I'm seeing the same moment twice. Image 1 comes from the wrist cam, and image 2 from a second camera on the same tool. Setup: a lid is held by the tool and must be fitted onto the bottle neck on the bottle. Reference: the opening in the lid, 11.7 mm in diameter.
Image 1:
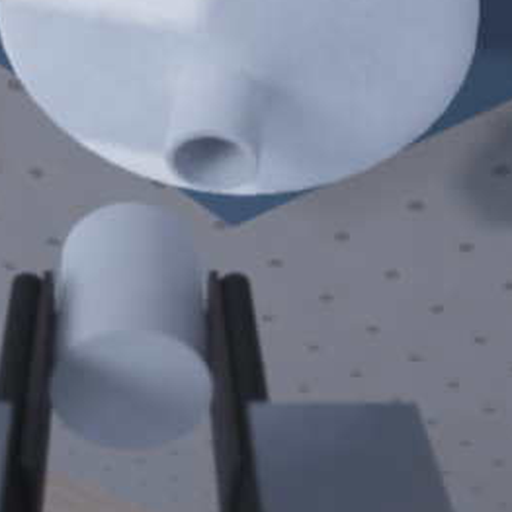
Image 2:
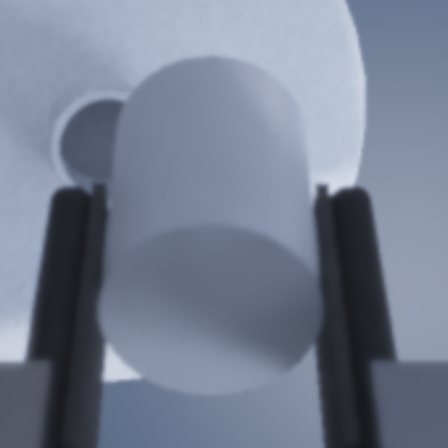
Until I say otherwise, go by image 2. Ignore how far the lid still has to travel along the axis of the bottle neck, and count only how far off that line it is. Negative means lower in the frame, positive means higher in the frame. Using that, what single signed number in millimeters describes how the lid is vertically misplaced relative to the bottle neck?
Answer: +2.7 mm

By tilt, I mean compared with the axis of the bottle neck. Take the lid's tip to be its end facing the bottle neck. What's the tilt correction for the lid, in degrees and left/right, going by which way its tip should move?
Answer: 8.0° left

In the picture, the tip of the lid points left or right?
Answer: right

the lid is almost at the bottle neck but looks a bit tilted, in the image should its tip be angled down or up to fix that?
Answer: its tip should be angled down.
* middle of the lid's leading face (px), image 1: (130, 260)
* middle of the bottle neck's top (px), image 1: (211, 162)
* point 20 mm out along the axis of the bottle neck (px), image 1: (188, 321)
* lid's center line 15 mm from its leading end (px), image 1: (130, 349)
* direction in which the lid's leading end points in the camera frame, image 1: [0.00, -0.65, 0.76]
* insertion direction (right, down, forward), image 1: [0.15, -0.89, 0.43]
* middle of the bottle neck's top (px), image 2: (109, 148)
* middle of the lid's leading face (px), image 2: (210, 137)
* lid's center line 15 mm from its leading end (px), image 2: (210, 256)
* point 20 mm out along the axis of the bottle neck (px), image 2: (130, 194)
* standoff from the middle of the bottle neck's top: 12.2 mm
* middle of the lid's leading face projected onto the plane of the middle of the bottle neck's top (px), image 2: (189, 115)
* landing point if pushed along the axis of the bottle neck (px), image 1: (147, 170)

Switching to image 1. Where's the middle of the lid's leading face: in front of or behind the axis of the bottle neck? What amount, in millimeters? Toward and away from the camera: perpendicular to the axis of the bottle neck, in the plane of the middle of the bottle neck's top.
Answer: 3.1 mm behind

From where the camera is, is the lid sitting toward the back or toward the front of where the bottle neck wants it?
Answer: back

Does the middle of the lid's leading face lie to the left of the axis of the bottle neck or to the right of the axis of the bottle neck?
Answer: left
